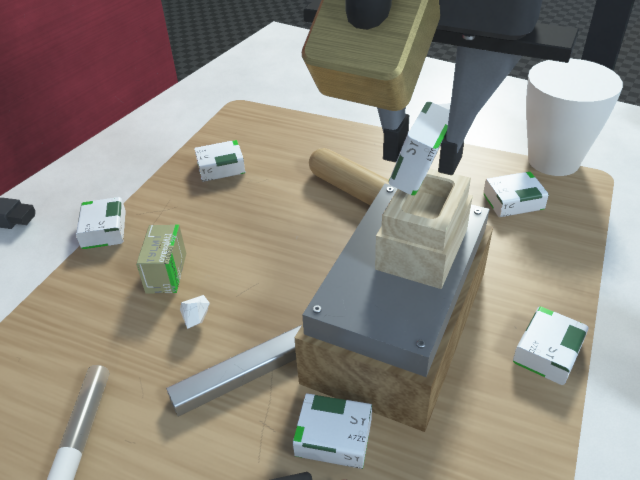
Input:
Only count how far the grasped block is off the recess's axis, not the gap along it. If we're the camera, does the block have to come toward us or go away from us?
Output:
toward us
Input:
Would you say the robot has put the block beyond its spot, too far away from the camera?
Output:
Yes
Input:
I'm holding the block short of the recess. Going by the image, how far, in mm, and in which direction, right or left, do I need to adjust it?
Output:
9.4 mm, right
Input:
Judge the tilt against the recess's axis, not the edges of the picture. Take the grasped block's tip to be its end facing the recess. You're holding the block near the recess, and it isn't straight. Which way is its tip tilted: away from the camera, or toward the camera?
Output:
away
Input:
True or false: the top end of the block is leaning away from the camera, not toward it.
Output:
False
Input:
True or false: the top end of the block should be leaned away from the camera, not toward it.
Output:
True
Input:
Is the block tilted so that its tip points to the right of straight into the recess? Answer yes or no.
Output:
no
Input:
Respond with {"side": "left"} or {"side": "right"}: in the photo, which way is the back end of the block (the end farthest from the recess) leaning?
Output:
{"side": "right"}
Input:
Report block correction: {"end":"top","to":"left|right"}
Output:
{"end":"top","to":"left"}
